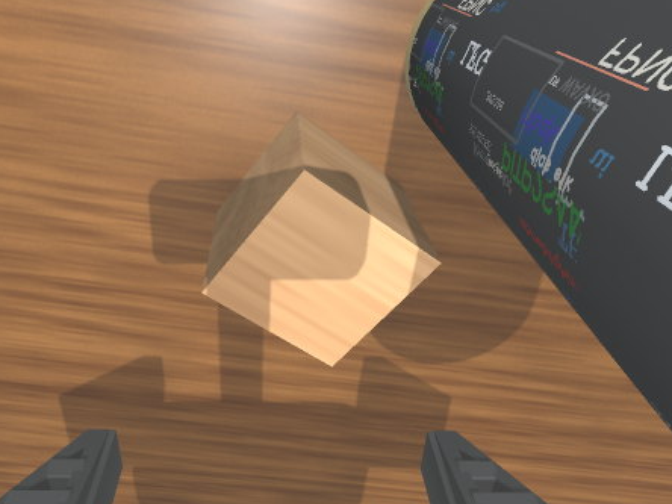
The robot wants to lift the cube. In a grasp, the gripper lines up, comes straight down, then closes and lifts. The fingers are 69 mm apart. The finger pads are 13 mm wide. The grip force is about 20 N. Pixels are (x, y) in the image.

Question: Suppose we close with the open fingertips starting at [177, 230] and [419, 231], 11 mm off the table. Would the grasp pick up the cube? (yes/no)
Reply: yes
